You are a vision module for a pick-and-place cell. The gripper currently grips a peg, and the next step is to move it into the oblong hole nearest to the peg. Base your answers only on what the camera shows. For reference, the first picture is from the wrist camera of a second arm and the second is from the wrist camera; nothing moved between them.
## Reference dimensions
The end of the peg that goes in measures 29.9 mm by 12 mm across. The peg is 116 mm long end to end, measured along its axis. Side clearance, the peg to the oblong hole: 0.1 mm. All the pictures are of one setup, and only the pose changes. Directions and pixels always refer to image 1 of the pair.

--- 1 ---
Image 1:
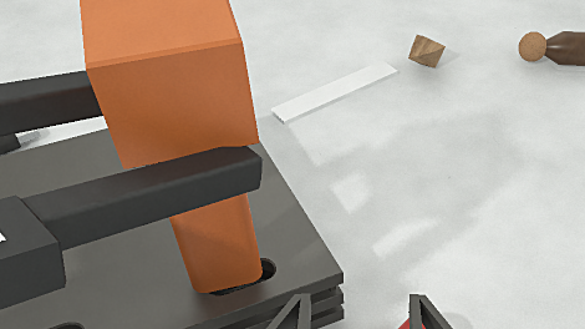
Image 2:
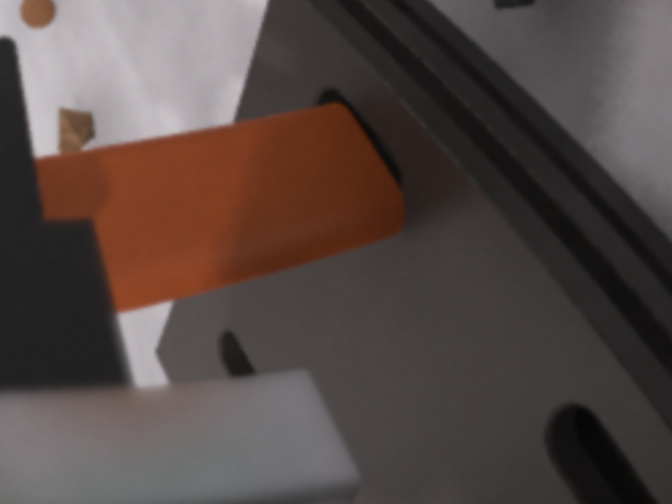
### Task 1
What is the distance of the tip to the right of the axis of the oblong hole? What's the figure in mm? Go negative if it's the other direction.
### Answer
-5.4
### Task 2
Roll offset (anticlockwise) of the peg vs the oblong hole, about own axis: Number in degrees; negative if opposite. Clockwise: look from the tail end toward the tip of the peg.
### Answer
-10.2

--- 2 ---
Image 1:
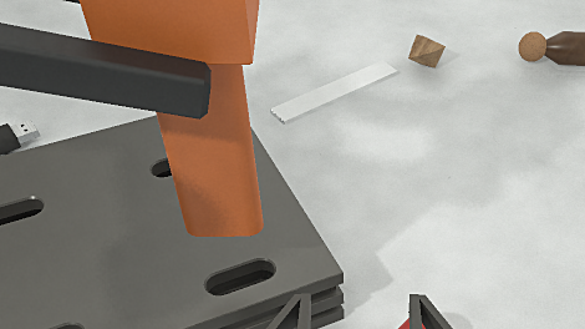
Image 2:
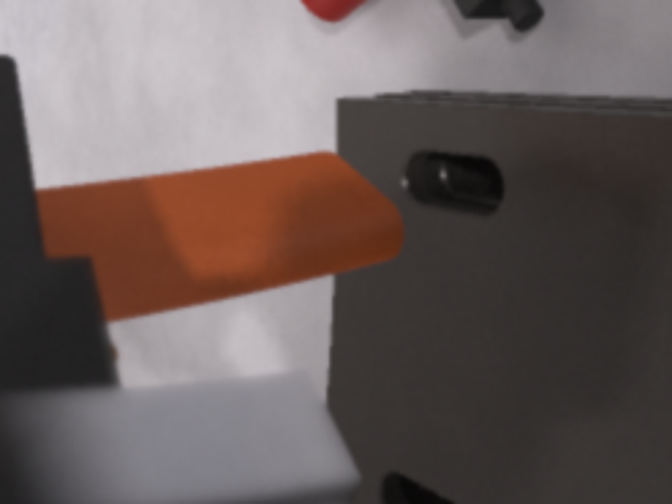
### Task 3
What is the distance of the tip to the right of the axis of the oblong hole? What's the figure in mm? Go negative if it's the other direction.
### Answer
-2.2
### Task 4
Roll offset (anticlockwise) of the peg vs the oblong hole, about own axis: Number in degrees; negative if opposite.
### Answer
-24.4

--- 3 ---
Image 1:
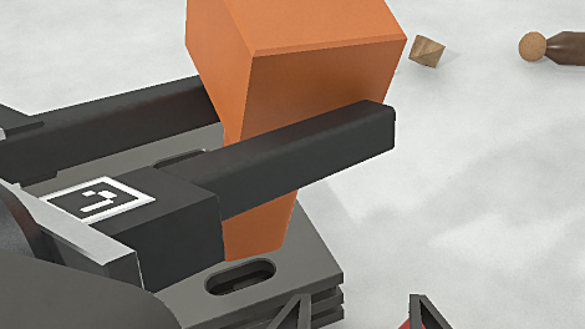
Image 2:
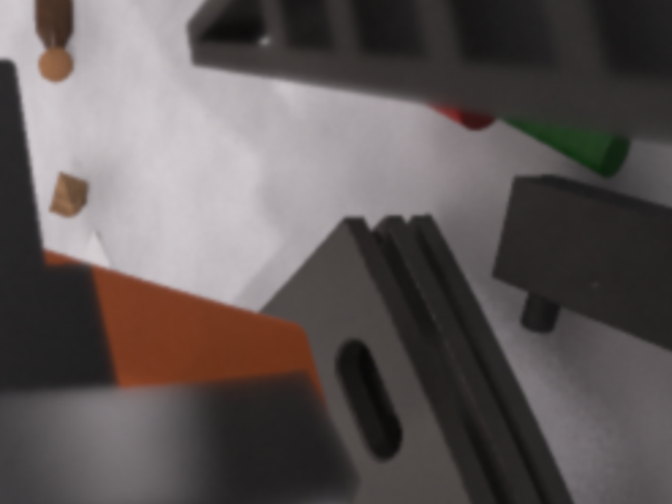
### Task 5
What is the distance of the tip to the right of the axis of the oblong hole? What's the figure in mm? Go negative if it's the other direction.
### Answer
4.9
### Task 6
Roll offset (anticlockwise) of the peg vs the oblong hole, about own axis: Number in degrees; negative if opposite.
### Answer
0.7
